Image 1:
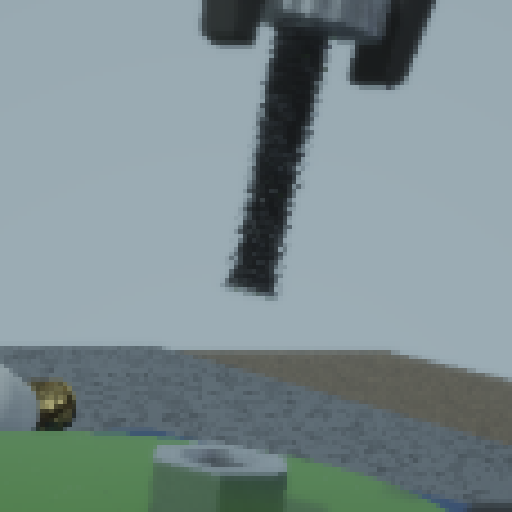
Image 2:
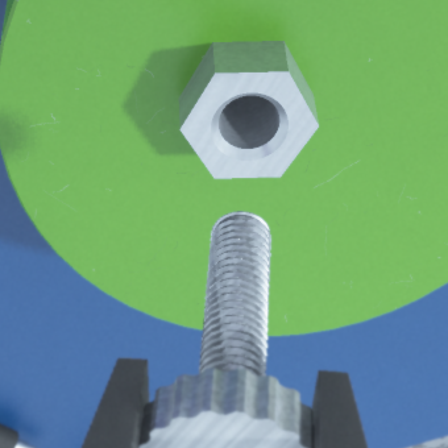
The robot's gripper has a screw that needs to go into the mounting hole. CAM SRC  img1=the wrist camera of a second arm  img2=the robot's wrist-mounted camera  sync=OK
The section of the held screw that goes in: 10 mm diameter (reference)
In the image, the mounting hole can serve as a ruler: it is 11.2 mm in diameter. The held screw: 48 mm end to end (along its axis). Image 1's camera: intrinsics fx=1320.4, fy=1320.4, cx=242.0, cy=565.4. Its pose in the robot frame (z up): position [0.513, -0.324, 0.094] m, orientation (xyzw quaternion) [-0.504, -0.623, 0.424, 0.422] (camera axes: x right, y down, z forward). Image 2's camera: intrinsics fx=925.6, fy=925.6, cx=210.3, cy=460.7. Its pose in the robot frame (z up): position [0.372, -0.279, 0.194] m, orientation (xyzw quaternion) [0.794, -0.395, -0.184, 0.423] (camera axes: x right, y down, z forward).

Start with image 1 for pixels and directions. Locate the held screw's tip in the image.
[250, 292]

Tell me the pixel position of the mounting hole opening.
[221, 457]

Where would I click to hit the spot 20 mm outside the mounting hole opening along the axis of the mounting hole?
[232, 336]

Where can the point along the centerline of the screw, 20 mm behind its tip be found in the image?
[276, 166]

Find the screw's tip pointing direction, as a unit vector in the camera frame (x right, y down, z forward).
[-0.20, 0.94, 0.26]

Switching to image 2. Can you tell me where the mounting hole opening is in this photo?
[249, 127]

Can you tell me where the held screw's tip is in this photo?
[241, 233]

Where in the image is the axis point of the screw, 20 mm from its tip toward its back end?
[235, 319]

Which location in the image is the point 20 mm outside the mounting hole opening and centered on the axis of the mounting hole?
[257, 200]

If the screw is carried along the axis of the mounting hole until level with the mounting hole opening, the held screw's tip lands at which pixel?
[232, 133]

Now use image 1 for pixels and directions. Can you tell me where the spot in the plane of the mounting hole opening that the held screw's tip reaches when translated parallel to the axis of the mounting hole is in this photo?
[234, 456]

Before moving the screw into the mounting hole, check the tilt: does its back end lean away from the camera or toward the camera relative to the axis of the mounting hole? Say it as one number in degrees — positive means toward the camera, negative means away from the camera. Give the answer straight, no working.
-1.4

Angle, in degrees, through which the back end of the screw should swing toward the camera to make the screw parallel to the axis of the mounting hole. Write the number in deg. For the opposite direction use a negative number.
1.4

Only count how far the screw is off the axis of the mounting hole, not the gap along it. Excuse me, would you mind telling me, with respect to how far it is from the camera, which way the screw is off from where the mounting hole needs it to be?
Too far from the camera

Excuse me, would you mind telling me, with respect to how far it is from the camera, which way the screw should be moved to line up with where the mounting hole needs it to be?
Nearer the camera

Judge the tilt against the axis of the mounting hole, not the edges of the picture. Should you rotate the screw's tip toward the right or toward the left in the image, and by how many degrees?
Toward the right, 6.1°

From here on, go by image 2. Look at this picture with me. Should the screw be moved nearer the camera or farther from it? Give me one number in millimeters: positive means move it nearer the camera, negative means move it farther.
+0.7 mm

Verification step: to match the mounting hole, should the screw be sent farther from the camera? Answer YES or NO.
NO
